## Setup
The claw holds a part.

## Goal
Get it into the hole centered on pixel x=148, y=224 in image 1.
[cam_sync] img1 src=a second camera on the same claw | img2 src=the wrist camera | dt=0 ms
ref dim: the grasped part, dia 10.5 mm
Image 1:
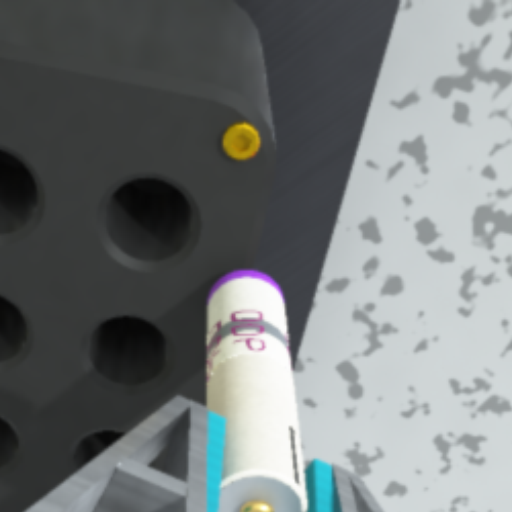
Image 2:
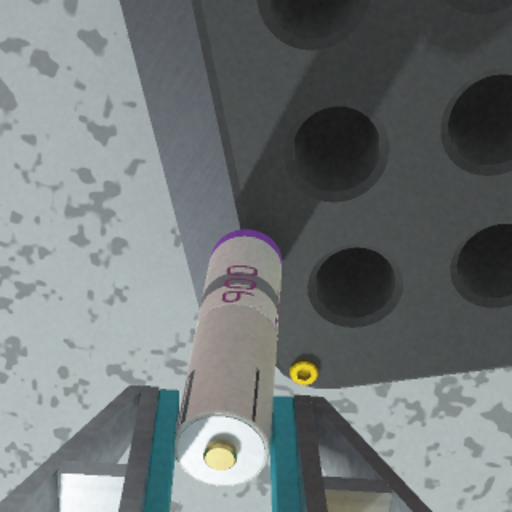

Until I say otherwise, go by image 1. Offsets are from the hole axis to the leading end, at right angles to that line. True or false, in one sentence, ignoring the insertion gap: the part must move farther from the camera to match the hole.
False, it must not move farther from the camera.
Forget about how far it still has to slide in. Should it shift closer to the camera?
Yes
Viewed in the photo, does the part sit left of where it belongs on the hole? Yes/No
No
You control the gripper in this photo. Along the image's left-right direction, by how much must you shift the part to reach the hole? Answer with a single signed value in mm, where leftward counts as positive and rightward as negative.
+13.4 mm
